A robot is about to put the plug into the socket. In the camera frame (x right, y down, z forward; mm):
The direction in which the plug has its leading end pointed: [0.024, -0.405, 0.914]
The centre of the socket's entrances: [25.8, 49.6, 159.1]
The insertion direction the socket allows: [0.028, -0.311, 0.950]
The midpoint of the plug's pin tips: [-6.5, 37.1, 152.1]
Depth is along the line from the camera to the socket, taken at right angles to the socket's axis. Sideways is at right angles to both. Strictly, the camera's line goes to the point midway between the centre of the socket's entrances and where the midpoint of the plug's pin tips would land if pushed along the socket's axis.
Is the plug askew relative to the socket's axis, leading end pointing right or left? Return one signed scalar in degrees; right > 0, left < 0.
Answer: 0
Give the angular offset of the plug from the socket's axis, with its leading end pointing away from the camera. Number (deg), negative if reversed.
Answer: -6
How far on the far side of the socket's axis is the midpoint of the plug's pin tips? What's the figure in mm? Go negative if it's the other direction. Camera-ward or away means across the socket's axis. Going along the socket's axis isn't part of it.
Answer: -16.2
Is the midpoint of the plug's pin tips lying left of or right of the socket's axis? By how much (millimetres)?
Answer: 31.2 mm left
